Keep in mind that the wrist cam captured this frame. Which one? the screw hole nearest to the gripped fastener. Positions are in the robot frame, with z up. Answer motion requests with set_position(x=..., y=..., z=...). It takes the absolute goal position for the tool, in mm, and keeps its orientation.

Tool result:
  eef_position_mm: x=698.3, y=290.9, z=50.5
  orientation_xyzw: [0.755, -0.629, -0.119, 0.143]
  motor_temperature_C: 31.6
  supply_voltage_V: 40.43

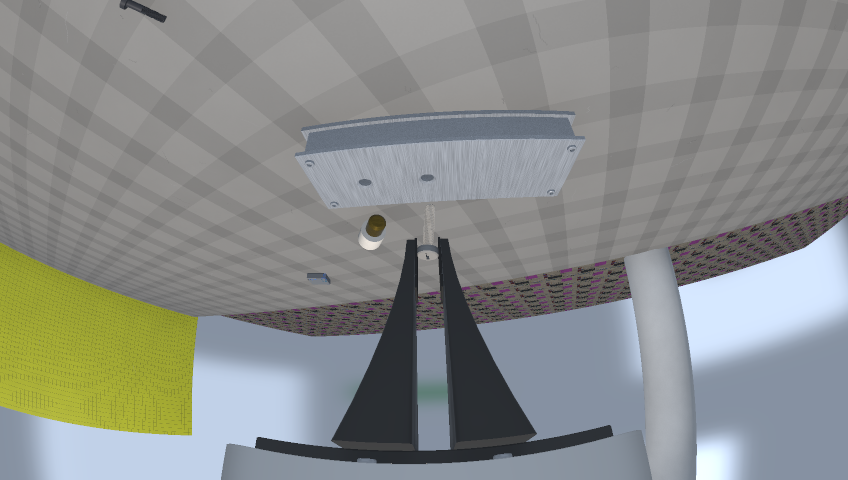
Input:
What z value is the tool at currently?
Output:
50.5 mm
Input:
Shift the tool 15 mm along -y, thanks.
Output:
set_position(x=698.3, y=275.9, z=50.5)
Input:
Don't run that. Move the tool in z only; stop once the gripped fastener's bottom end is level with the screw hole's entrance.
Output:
set_position(x=698.3, y=290.9, z=38.4)
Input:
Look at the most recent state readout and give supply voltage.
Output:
40.43 V
